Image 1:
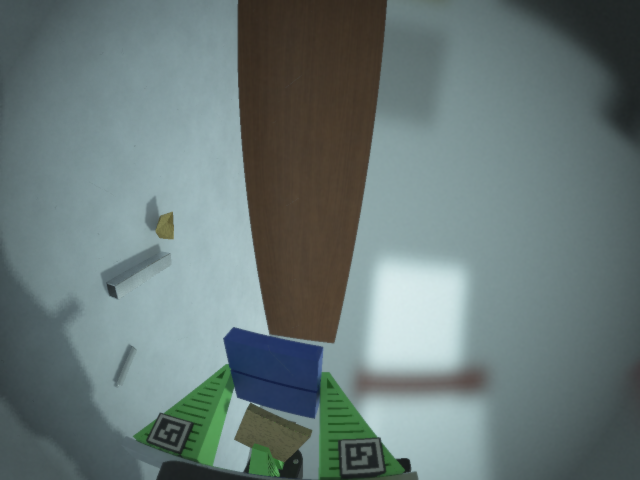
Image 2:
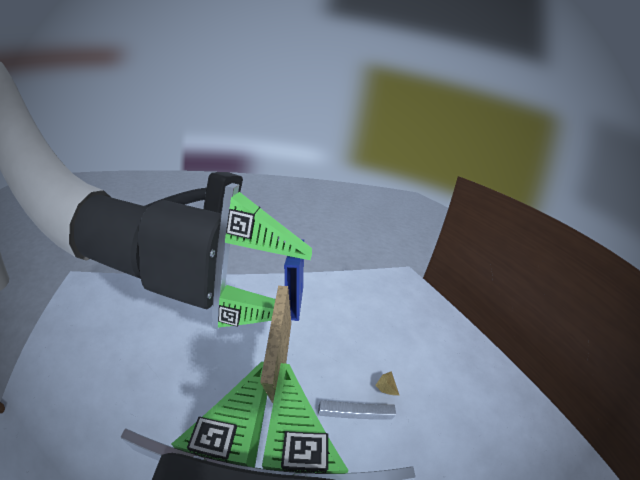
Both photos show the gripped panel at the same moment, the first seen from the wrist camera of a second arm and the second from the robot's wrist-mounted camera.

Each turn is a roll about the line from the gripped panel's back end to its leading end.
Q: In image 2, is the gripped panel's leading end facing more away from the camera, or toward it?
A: away
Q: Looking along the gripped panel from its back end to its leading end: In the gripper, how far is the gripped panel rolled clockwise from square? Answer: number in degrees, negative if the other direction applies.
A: 0
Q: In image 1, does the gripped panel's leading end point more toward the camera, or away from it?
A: toward
